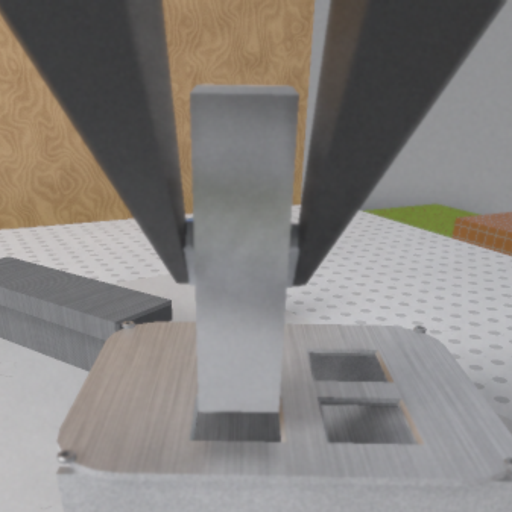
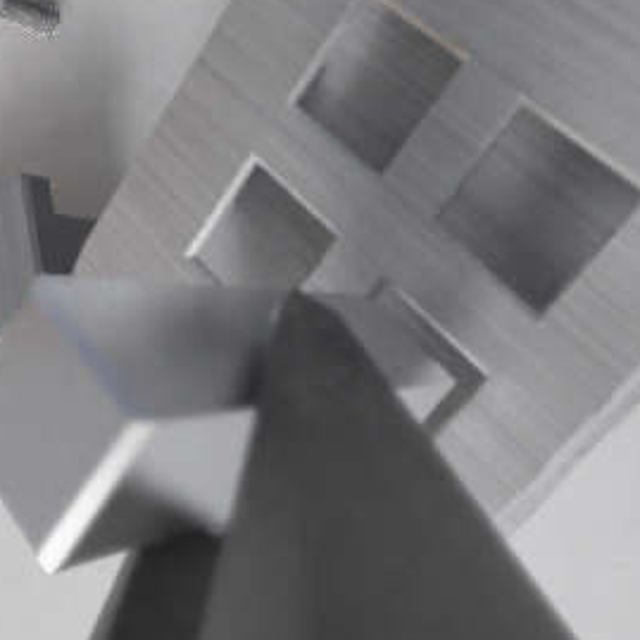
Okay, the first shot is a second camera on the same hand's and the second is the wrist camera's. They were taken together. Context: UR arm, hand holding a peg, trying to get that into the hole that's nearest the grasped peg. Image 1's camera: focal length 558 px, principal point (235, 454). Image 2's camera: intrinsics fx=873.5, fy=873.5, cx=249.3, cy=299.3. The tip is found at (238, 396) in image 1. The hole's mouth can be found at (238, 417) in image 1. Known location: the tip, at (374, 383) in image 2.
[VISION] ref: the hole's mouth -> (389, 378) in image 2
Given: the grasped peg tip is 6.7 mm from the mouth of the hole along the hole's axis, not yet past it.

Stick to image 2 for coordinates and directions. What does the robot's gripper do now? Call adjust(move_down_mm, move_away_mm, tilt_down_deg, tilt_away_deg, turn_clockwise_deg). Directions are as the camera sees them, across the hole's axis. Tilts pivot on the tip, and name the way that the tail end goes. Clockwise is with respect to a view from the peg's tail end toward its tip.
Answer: adjust(-0.6, 0.6, 0, 0, 0)
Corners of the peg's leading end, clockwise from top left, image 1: (207, 381), (270, 382), (273, 413), (203, 412)
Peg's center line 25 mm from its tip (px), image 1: (240, 304)
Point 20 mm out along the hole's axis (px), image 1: (239, 348)
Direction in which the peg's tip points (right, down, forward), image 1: [-0.01, 0.83, 0.56]
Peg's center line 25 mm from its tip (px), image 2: (288, 393)
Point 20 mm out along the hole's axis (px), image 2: (327, 385)
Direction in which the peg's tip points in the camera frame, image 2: [0.58, 0.02, 0.82]
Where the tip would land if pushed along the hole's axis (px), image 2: (393, 381)
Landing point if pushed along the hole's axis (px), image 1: (238, 418)
